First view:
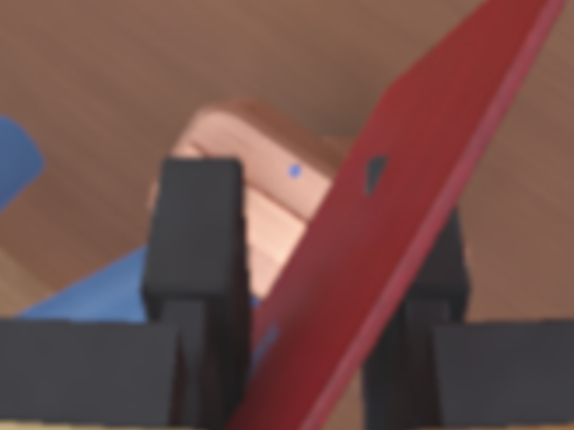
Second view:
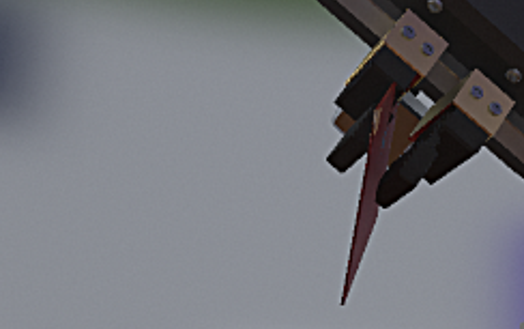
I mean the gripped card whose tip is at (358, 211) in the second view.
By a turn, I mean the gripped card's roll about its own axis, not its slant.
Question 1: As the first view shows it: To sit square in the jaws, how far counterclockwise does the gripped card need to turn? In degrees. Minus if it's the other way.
31
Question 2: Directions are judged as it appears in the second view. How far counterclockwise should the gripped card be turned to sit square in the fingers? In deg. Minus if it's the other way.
-31
